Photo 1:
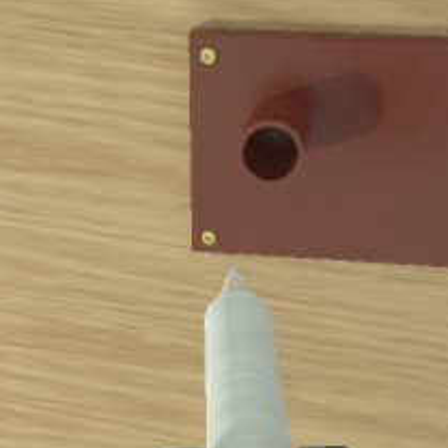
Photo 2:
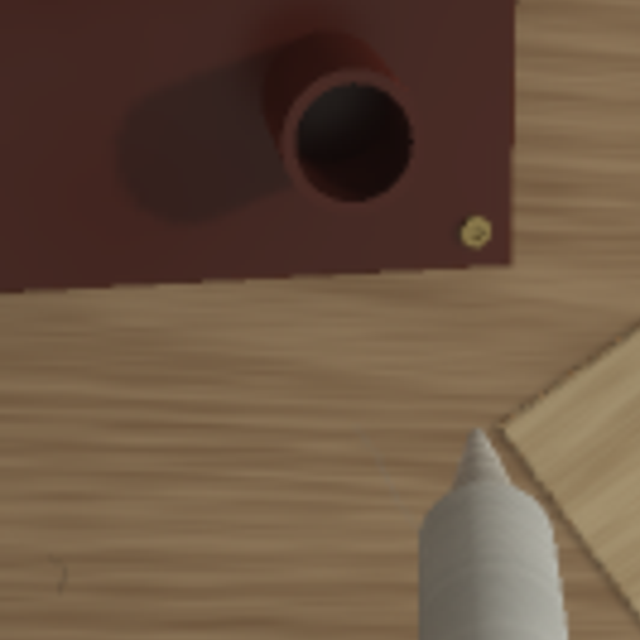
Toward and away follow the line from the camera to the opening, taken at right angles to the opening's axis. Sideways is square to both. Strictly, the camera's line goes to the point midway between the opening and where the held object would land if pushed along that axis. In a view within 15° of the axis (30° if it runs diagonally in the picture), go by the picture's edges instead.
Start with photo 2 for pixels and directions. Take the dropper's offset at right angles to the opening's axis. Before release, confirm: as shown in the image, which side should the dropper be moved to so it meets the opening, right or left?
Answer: Right

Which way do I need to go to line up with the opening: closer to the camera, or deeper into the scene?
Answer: Closer to the camera.

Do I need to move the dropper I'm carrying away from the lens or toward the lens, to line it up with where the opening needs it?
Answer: I need to move it toward the lens.

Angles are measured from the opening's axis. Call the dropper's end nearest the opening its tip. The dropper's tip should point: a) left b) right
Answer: a
